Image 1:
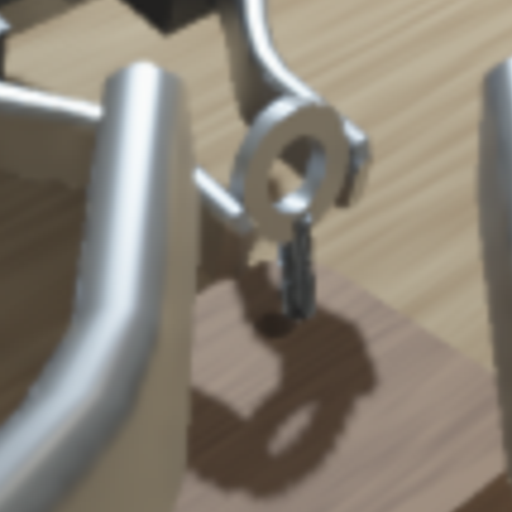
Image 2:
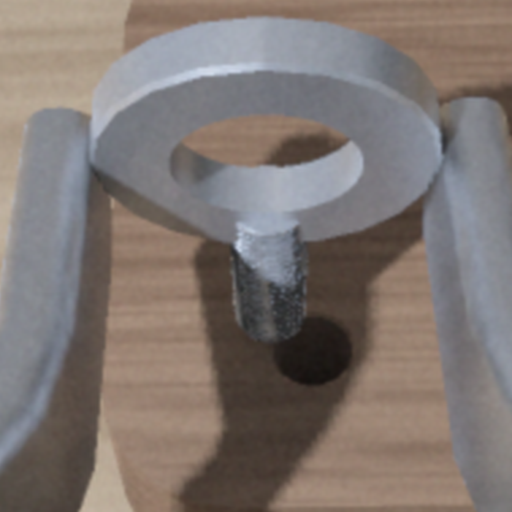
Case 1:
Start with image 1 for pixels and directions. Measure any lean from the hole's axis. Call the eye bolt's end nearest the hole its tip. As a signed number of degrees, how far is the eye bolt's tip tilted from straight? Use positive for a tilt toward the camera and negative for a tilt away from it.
+4°
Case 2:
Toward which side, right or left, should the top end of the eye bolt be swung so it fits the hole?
right
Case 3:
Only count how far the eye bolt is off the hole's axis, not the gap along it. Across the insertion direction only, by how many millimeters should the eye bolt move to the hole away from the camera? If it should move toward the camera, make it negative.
-0.7 mm
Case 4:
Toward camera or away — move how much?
0.7 mm toward the camera.
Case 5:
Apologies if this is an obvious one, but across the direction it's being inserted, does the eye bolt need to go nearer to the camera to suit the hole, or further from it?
nearer
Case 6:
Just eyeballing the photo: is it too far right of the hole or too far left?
It's too far right.
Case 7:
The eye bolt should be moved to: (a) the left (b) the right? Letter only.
a
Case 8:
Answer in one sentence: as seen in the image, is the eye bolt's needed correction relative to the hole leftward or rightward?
Its needed correction is leftward.
